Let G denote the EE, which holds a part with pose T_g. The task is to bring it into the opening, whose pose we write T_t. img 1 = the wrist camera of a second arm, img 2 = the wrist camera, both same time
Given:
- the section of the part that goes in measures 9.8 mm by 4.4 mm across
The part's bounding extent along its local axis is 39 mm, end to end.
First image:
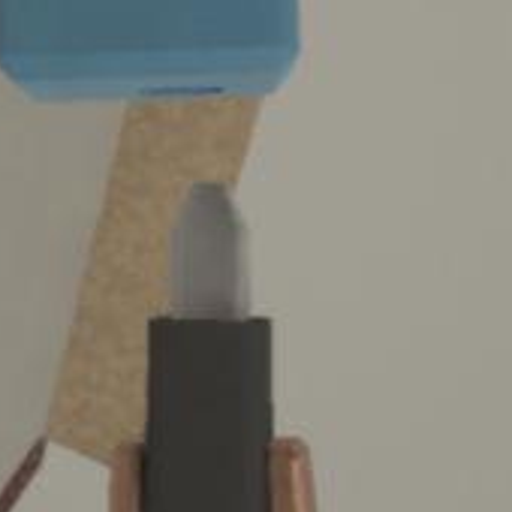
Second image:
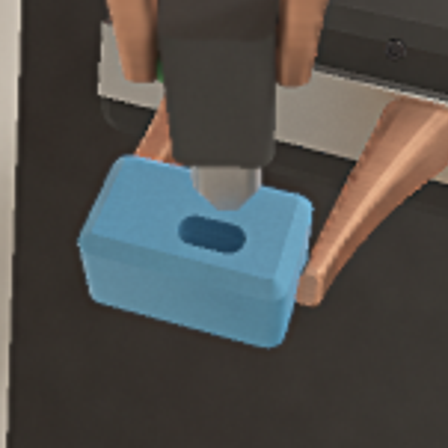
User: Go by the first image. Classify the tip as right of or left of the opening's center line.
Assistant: right
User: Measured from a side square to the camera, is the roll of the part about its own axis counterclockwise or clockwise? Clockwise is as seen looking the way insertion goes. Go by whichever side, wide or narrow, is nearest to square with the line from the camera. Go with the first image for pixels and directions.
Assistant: counterclockwise
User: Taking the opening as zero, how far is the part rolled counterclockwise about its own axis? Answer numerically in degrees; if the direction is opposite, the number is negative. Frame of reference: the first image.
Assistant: 13
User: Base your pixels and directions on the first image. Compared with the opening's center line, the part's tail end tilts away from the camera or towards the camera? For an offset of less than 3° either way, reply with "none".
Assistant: none
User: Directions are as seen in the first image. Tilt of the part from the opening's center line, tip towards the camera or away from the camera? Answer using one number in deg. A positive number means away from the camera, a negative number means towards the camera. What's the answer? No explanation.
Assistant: 0
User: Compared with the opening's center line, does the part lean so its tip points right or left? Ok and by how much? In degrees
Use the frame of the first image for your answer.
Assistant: 2° right
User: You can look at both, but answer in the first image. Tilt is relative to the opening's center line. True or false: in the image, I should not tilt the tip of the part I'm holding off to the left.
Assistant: False
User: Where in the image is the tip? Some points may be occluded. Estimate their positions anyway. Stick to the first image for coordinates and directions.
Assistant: (209, 183)
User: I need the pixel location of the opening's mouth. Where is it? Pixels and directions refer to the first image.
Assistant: (180, 91)
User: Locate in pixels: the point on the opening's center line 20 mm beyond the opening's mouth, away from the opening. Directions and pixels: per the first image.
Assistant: (185, 257)
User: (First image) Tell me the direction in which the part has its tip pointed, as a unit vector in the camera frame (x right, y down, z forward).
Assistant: [0.00, -0.98, 0.19]
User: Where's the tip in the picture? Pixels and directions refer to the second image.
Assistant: (227, 206)
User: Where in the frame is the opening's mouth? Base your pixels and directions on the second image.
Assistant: (211, 234)
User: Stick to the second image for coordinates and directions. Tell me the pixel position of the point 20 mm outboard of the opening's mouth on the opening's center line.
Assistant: (209, 156)
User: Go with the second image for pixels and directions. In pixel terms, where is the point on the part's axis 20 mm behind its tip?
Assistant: (223, 117)
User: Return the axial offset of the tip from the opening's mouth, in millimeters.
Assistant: 11.2
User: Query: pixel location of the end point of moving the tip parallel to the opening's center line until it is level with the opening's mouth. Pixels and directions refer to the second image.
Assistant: (227, 247)
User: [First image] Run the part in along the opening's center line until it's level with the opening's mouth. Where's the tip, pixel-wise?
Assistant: (206, 92)
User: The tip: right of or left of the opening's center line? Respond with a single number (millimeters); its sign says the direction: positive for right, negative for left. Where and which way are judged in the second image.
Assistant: 2.6
